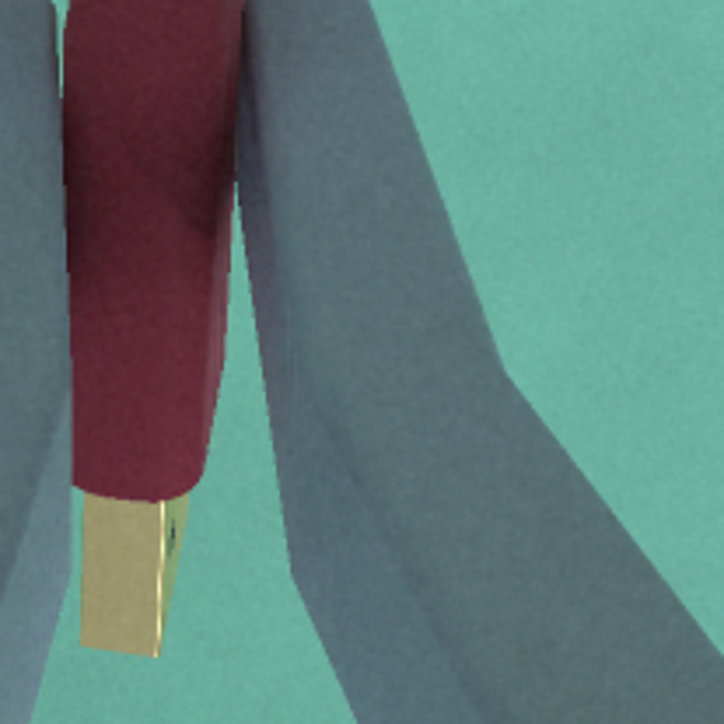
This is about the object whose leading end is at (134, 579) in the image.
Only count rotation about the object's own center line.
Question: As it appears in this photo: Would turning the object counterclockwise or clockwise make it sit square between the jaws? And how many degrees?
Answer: counterclockwise, 11.0°
